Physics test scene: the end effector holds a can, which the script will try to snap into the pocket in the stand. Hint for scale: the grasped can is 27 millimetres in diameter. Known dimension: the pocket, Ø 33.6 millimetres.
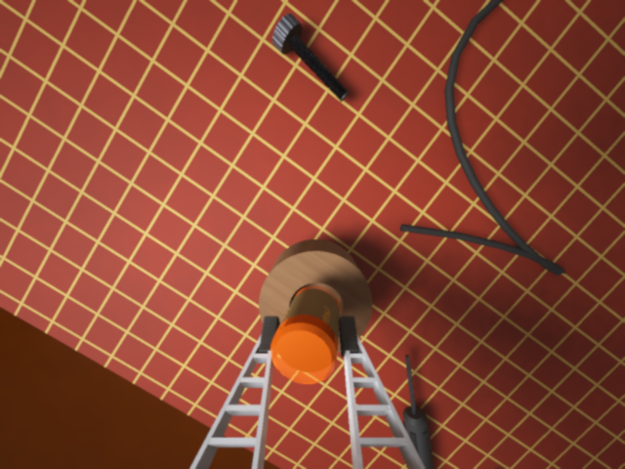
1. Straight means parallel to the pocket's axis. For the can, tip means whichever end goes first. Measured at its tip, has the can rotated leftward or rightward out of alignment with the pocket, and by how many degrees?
Rightward, 8.4°
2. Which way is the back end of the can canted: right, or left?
It's canted left.
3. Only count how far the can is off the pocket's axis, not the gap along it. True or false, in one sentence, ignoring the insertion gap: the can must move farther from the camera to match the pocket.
True, it must move farther from the camera.
